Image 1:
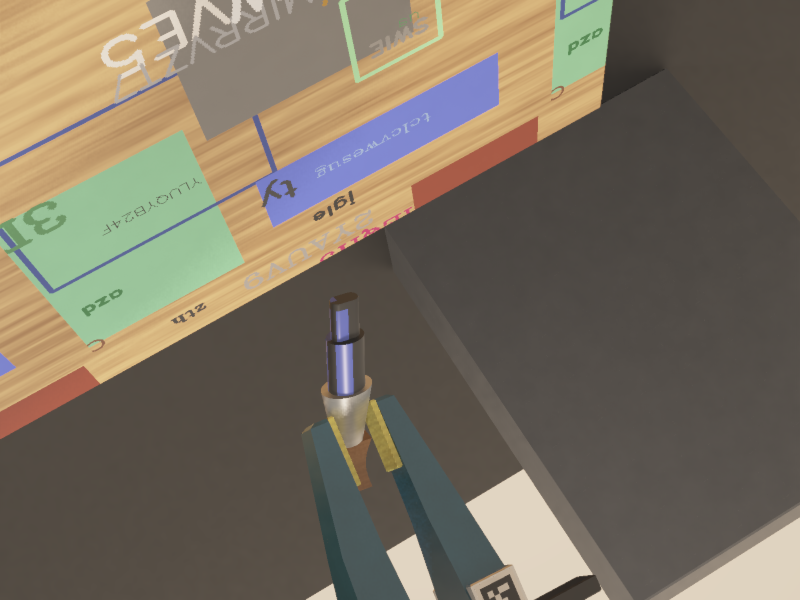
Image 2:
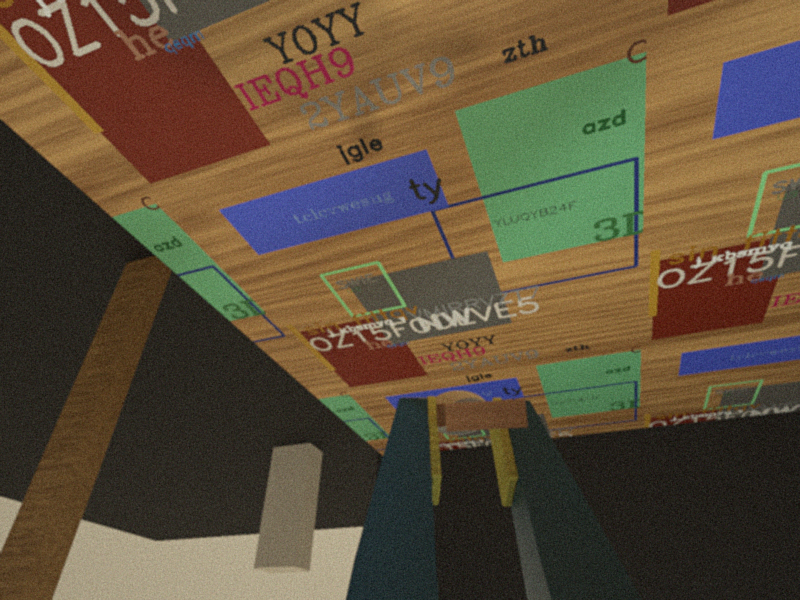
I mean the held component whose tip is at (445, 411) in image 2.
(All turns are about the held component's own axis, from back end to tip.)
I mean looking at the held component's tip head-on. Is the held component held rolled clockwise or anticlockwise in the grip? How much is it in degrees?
Clockwise, 4°
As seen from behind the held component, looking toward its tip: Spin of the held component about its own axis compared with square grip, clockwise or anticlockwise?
Anticlockwise
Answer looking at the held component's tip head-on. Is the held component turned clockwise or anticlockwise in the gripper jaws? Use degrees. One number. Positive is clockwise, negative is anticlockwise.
+4
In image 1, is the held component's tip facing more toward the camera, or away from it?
Toward
